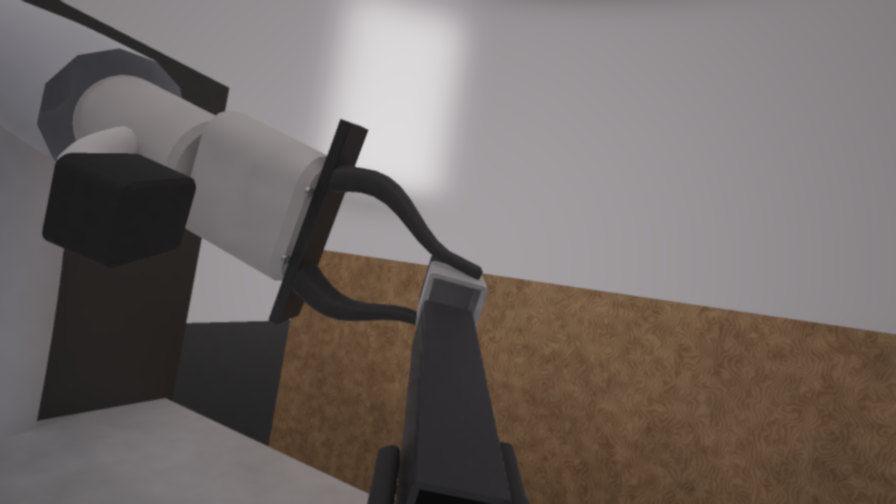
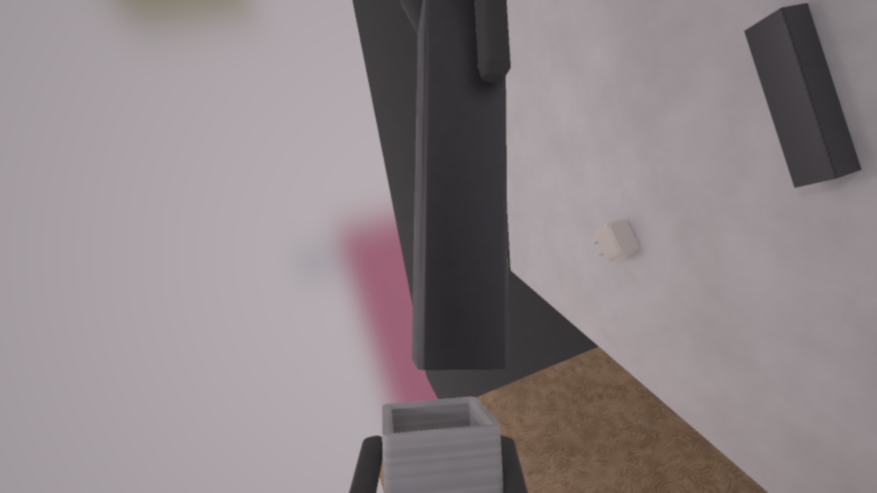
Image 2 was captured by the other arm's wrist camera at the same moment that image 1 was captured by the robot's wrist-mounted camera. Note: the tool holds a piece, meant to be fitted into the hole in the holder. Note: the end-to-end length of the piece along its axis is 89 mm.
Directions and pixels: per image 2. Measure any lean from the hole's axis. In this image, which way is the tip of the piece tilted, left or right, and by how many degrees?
Left, 3.2 degrees
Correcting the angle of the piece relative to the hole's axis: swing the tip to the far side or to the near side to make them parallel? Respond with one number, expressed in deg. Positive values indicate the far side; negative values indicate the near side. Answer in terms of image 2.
1.9
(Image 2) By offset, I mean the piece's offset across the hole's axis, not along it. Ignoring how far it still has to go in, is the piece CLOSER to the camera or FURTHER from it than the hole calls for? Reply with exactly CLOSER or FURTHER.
CLOSER
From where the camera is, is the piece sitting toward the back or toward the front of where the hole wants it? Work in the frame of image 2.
front
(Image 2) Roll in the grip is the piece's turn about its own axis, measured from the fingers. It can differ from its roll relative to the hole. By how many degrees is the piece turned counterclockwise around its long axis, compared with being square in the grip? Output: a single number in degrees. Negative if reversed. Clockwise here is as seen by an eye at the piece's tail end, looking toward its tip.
-16.9
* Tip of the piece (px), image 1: (442, 328)
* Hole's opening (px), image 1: (451, 307)
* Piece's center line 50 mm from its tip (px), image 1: (445, 407)
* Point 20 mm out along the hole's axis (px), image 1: (452, 325)
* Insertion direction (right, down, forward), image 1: [-0.02, -0.23, 0.97]
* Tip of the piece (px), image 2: (456, 363)
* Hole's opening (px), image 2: (435, 413)
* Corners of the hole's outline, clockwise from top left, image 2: (391, 405), (468, 399), (488, 423), (393, 431)
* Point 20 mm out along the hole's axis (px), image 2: (431, 328)
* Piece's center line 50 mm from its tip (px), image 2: (457, 159)
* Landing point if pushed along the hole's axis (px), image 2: (458, 414)
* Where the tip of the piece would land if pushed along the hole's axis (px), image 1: (442, 317)
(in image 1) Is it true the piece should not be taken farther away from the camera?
Yes
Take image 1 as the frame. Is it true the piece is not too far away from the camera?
No
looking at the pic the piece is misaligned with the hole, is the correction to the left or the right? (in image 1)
to the right
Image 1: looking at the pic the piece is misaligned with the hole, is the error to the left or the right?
to the left
